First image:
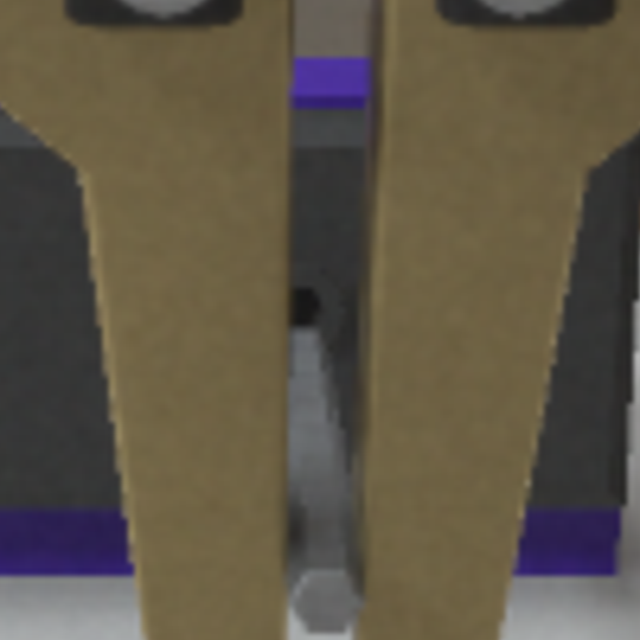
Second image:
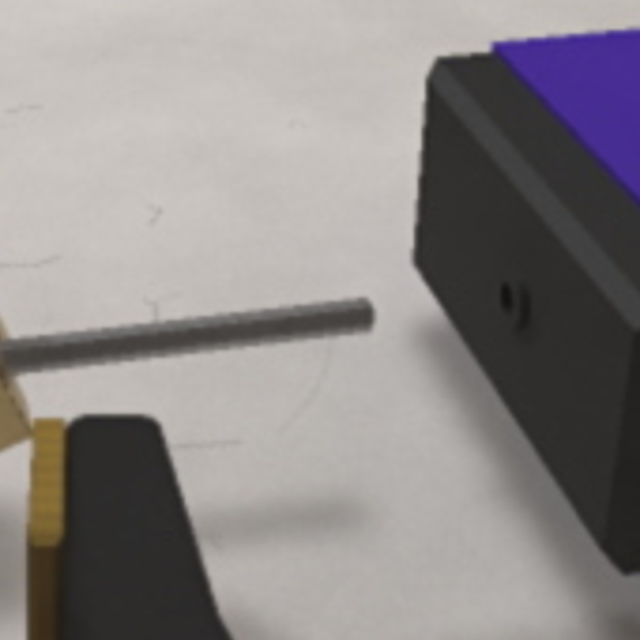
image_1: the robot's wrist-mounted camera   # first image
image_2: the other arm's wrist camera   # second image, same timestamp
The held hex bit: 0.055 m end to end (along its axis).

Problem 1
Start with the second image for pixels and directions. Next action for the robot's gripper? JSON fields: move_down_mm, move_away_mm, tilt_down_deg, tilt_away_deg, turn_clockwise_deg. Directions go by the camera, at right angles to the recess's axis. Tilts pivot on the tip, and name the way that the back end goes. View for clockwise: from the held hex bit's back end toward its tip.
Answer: {"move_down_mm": 0.0, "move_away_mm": 0.0, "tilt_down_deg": 0, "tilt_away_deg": 0, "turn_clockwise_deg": 0}
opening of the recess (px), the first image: (299, 310)
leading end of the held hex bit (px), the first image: (302, 353)
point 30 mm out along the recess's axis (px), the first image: (306, 402)
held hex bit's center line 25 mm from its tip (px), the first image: (311, 443)
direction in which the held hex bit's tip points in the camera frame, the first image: [0.00, -0.38, 0.93]
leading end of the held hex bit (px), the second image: (370, 314)
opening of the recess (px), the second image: (506, 298)
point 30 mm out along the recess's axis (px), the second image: (236, 330)
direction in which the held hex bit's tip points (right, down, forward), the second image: [0.99, -0.10, 0.14]
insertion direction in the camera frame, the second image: [0.99, -0.10, 0.14]
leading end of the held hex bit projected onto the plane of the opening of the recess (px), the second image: (506, 298)
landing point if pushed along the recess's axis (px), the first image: (298, 310)
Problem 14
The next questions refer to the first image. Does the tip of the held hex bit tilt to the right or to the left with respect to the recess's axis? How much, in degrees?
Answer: 0°
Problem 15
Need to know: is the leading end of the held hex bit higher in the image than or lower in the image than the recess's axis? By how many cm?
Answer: 0.00 cm
